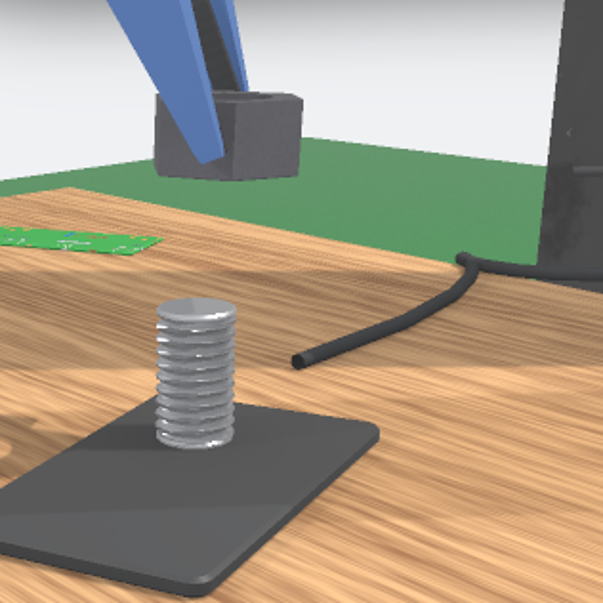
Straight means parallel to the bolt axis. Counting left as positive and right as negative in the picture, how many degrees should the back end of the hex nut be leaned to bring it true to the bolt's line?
2°
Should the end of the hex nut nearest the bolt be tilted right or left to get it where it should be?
right
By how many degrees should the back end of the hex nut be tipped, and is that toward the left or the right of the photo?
2°, toward the left.
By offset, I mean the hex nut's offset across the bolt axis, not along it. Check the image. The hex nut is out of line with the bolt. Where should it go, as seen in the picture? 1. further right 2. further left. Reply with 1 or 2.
2
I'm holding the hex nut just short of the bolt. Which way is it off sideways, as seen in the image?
Right.
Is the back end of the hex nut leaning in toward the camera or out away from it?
away
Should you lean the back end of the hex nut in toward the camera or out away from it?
toward
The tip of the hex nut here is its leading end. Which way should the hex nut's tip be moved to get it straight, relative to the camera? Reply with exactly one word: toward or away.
away
